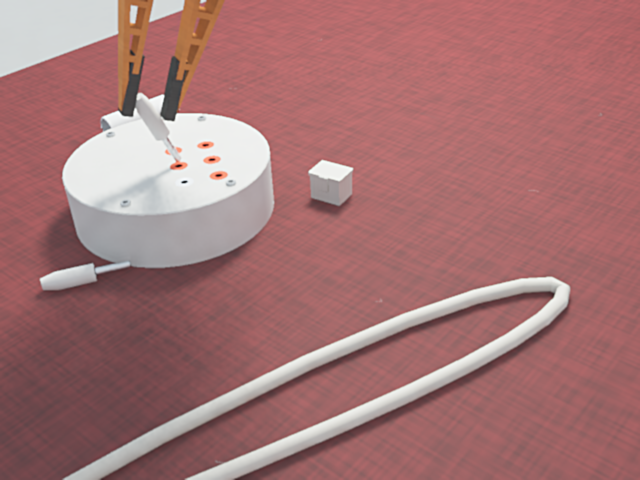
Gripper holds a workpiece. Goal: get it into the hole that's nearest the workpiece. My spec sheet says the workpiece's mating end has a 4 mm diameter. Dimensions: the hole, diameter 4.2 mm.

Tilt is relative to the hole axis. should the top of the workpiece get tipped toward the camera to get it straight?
no
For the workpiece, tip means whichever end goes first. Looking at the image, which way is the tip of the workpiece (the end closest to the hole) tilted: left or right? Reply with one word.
right
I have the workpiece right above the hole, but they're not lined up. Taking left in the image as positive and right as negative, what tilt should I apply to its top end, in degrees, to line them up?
-20°
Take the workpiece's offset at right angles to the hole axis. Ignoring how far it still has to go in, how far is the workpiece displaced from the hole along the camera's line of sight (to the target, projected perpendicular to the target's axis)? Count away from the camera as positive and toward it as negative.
+2.3 mm
